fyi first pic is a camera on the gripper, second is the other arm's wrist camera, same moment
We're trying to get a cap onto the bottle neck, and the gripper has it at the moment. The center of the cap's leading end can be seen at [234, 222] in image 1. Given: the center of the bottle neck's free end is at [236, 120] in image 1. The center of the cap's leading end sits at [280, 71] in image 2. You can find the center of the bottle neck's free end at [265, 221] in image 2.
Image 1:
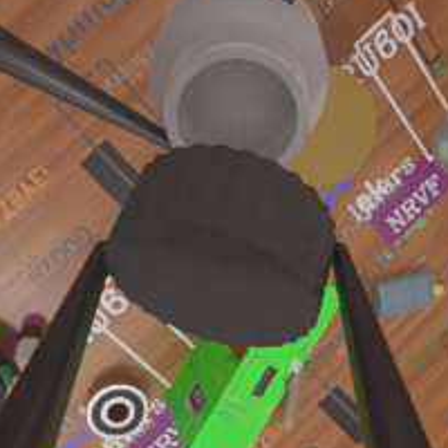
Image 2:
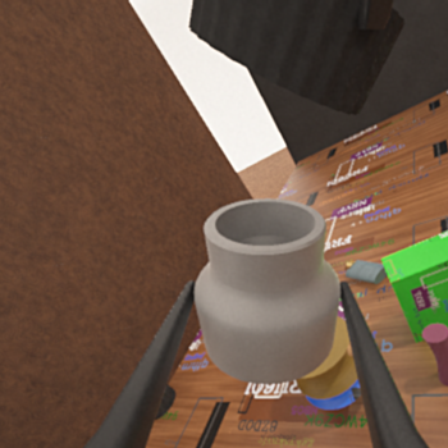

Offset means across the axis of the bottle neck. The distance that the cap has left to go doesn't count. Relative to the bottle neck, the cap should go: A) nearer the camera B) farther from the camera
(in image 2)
A
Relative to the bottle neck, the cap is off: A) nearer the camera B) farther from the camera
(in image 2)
B
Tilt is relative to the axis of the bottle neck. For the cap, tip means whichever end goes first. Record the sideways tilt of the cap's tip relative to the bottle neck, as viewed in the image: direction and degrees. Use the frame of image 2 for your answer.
Left, 22°
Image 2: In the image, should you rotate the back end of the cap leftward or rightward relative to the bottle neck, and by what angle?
Leftward, 22°
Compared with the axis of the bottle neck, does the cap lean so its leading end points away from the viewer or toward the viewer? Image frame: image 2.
away
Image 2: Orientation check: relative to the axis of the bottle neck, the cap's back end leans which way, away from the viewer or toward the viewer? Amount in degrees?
4 deg toward
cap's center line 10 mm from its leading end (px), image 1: [220, 260]
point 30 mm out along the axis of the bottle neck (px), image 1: [233, 181]
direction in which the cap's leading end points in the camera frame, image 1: [0.26, -0.81, 0.52]
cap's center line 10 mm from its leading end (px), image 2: [297, 19]
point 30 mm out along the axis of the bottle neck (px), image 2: [261, 106]
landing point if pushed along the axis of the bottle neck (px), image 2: [281, 216]
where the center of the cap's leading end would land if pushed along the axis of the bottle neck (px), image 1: [238, 142]
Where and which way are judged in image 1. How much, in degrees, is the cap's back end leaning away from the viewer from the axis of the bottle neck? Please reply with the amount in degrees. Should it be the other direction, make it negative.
18
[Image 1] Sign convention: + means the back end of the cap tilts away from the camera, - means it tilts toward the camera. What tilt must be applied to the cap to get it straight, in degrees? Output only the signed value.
-18
